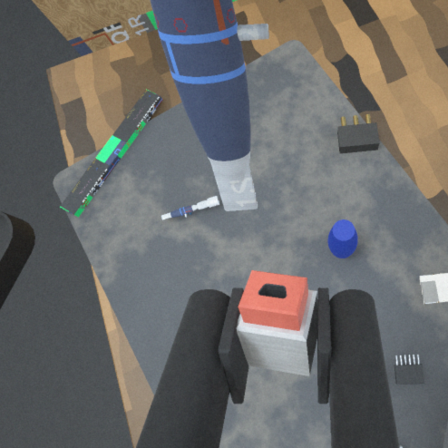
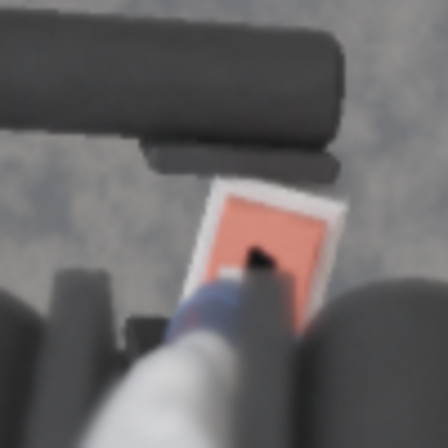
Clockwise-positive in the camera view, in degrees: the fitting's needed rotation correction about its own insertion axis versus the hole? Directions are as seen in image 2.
15°

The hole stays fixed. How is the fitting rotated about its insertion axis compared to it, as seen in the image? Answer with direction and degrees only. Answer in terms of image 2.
counterclockwise 15 degrees

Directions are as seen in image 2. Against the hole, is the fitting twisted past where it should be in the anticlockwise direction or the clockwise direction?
anticlockwise

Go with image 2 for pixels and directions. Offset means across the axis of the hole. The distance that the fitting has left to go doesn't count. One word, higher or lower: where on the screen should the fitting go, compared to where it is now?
lower
